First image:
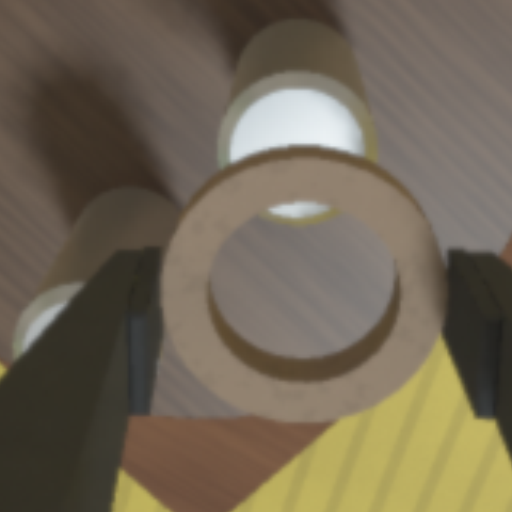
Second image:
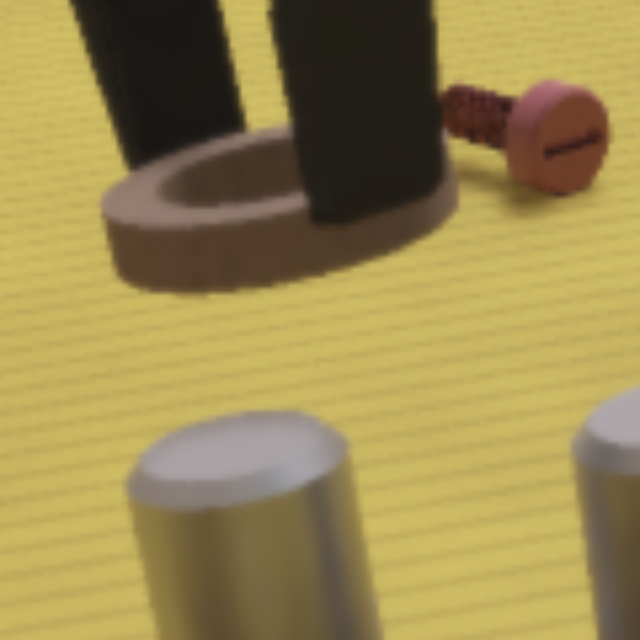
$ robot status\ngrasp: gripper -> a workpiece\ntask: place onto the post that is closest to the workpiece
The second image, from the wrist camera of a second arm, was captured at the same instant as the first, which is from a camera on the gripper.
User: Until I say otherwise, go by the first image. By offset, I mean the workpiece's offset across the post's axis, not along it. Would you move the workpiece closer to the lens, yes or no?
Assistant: Yes
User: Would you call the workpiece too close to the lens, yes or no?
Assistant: No
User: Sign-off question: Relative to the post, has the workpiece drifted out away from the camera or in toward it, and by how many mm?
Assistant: Out away from the camera, 10.5 mm
